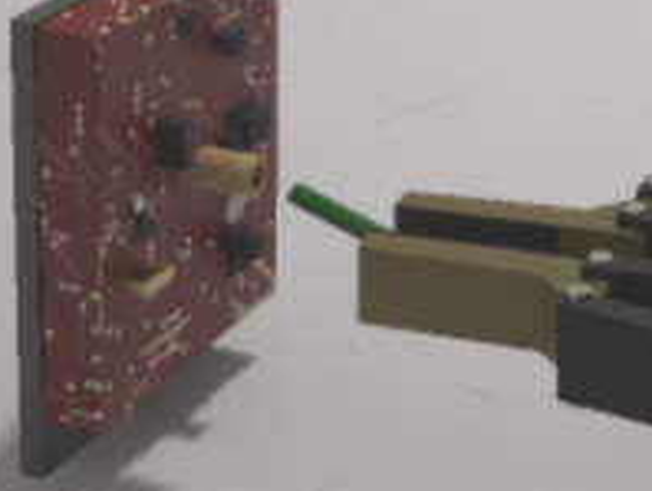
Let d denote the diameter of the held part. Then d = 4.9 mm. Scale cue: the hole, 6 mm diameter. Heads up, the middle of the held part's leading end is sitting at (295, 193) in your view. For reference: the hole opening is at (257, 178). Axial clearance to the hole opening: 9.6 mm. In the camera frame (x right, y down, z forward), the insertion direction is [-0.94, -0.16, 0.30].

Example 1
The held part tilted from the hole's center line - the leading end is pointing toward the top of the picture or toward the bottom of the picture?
Up
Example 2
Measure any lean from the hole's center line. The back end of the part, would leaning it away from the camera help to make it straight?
Yes
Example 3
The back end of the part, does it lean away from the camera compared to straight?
No
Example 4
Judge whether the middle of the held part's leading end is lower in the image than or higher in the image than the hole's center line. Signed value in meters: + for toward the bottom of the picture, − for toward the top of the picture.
0.0013
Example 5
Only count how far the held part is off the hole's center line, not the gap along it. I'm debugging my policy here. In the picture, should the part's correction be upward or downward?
Upward
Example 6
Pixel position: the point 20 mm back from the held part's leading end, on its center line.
(363, 228)
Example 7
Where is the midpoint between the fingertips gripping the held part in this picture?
(383, 255)
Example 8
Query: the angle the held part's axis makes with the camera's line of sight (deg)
52 degrees
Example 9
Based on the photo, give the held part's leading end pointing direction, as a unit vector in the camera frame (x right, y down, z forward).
[-0.80, -0.30, 0.52]
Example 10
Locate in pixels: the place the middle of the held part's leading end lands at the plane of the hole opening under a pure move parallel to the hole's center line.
(255, 184)
